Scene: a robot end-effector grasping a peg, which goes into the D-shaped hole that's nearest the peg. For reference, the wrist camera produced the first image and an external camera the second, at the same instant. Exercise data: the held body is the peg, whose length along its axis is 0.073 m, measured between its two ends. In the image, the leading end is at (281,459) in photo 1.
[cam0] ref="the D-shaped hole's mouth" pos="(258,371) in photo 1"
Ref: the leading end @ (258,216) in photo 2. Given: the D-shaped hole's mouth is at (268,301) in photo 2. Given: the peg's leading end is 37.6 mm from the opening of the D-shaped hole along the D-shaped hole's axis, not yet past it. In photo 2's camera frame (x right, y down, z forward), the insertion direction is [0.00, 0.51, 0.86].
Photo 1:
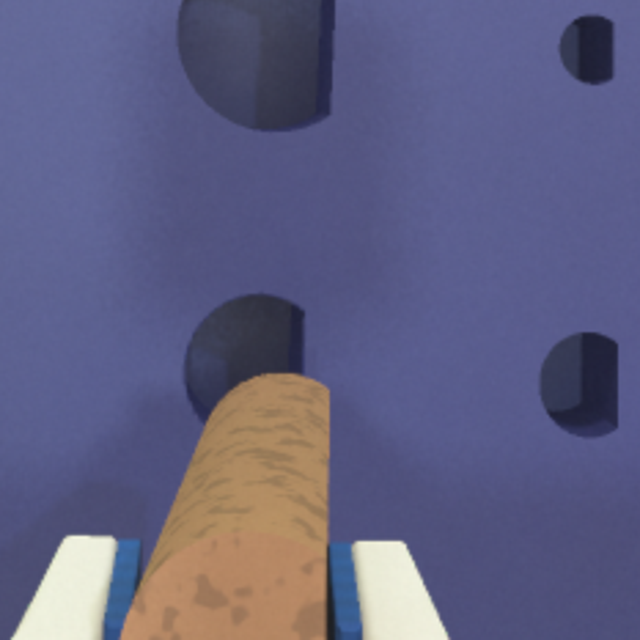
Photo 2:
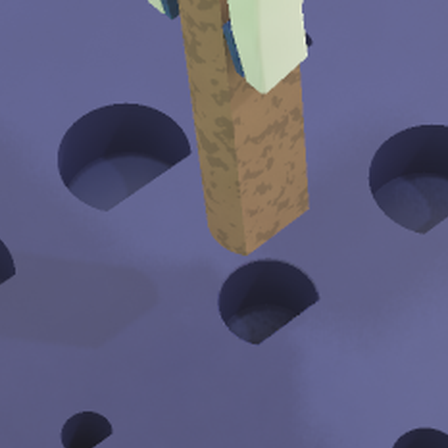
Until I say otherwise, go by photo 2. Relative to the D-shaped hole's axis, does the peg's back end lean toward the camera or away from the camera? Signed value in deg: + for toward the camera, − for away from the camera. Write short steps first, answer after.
If it were straight, the peg would be seen about 34° from end-on
It's seen about 40° from end-on
Its back end leans 40 - 34 = 6° away from the camera, so its leading end points toward the camera
Final answer: -6
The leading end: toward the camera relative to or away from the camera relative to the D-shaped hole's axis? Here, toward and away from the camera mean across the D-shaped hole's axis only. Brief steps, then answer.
Leading end at (258,216), D-shaped hole at (268,301)
Gap along the axis ≈ 37.6 mm
Pushed straight in, it lands at (255,311)
Its miss has a component of 10.5 px toward the camera
Scale that way ≈ 3.95 px/mm
Offset = 10.5 / 3.95 = 2.7 mm
Final answer: toward
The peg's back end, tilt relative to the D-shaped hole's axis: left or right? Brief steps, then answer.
Leading end at (258,216)
30 mm back along its center line: (248,114)
If it were straight, that would be at (261,127)
The difference has a component of 13.5 px left
At about 5.36 px/mm, that's 13.5 / 5.36 = 2.5 mm
Its back end leans asin(2.5 / 30) = 5° that way, so its leading end points right
Final answer: left
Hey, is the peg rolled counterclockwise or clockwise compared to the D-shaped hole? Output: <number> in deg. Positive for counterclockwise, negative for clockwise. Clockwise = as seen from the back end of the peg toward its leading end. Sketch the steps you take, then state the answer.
Across its leading end, its midline runs from (220,244) to (295,188)
Matched to the D-shaped hole, that would run from (219,243) to (296,189)
So it's rolled about 2° counterclockwise
Final answer: 2
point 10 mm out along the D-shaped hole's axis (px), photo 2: (269,277)
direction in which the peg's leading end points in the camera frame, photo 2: [0.08, 0.59, 0.80]
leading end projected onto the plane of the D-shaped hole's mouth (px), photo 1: (257,399)
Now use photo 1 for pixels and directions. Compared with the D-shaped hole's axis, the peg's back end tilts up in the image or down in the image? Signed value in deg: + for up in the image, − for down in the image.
1
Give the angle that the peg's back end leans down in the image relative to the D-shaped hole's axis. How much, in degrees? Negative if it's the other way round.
-1
